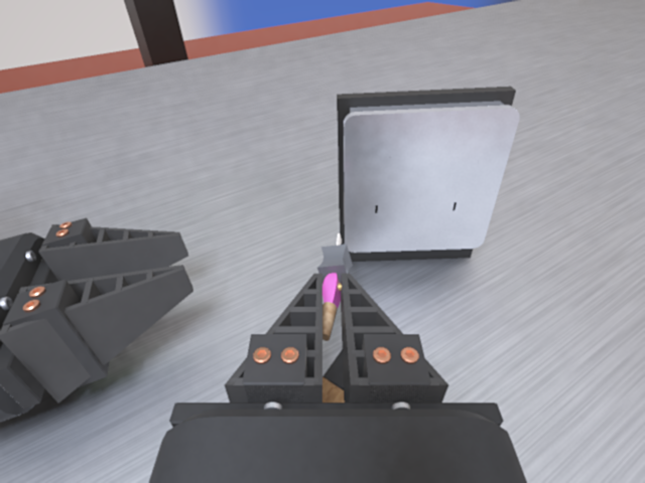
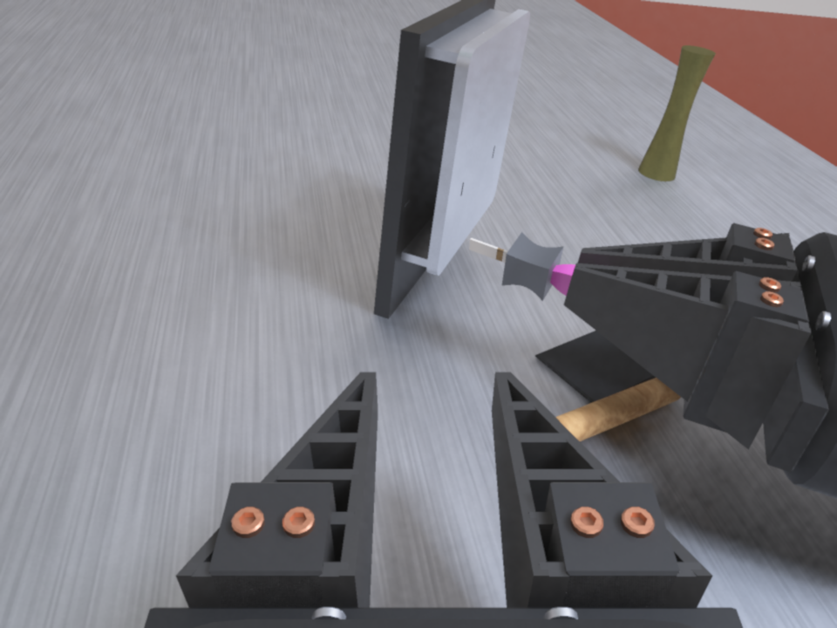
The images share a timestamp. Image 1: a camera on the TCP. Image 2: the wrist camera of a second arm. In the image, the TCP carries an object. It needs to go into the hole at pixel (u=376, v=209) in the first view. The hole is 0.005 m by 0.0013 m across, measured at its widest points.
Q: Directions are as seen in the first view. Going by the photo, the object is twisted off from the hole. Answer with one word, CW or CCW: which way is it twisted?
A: CCW
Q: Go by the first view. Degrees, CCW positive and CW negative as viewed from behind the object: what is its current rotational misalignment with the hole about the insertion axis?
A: 12°
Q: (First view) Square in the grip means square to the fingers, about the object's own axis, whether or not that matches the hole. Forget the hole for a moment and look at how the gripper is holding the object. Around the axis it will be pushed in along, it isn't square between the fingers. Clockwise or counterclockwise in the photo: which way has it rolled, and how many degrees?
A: counterclockwise, 14 degrees
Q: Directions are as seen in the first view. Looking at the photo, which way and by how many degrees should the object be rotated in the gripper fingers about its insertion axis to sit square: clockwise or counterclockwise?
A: clockwise, 14°
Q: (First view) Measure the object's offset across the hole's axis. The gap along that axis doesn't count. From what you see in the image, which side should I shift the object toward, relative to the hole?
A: The right
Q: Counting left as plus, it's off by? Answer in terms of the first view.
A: 20 mm
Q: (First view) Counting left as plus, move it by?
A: -20 mm
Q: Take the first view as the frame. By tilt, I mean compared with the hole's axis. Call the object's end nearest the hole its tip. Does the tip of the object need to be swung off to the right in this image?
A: No.
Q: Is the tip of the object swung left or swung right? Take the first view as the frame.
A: It's swung right.
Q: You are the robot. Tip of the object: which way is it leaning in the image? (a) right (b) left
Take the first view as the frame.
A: a
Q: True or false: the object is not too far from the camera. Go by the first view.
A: False
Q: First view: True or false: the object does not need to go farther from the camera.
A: True
